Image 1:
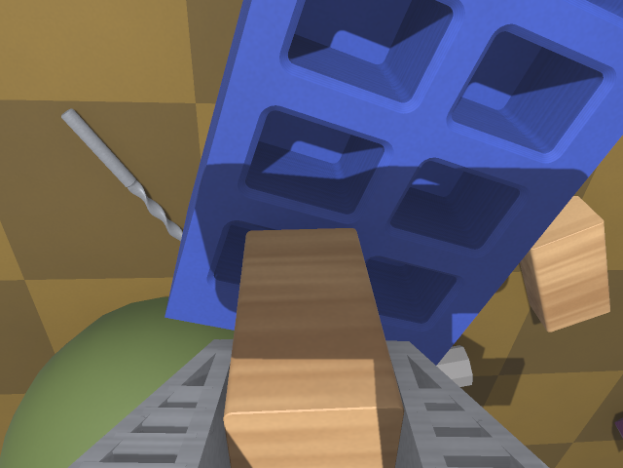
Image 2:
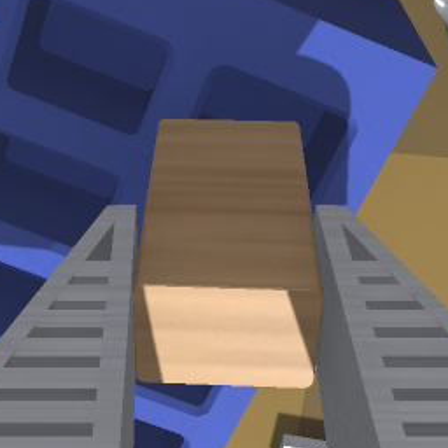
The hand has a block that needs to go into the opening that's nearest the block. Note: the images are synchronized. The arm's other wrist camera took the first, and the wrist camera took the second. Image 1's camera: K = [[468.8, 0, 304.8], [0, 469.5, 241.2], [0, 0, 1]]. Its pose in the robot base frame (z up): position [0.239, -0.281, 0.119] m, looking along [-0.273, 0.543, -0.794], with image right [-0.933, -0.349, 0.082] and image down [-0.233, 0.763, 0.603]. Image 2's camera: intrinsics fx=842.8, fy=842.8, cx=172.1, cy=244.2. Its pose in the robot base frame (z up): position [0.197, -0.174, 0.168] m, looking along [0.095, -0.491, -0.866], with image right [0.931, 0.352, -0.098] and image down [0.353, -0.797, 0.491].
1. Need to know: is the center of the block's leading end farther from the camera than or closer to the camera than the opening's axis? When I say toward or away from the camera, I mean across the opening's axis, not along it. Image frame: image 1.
Closer

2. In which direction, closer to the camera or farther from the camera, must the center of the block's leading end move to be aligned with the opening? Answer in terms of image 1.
Farther

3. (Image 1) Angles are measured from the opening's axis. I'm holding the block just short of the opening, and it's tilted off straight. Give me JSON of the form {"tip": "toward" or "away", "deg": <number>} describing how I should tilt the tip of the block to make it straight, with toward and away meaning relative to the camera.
{"tip": "toward", "deg": 5}

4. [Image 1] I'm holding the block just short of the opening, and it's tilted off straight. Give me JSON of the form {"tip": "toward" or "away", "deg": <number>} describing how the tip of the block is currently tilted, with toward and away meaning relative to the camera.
{"tip": "away", "deg": 5}

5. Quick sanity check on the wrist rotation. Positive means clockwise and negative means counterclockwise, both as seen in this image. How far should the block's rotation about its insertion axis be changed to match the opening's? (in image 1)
21°

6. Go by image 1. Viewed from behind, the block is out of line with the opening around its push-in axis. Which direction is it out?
Counterclockwise

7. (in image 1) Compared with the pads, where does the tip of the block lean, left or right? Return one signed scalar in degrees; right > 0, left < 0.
-3

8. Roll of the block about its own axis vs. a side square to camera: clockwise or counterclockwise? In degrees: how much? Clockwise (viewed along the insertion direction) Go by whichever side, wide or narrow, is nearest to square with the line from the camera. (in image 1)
3° clockwise

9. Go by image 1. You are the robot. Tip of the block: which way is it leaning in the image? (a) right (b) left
a

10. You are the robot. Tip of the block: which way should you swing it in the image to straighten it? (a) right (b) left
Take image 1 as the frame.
b

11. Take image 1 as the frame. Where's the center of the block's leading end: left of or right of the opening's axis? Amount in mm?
5.9 mm right
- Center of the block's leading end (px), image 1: (302, 261)
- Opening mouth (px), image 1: (273, 267)
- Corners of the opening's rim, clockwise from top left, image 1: (231, 224), (337, 250), (310, 304), (211, 283)
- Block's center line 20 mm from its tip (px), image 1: (306, 329)
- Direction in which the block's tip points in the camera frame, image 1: [-0.04, -0.53, 0.85]
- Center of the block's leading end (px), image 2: (227, 163)
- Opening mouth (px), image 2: (265, 142)
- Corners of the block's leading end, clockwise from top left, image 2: (158, 118), (300, 121), (292, 206), (159, 202)
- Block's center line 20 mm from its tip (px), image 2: (226, 234)
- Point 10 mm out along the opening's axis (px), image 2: (264, 168)
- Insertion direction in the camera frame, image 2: [0.10, -0.49, 0.87]
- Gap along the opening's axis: 2.1 mm
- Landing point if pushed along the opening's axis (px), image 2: (227, 157)
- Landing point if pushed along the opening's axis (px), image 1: (301, 254)
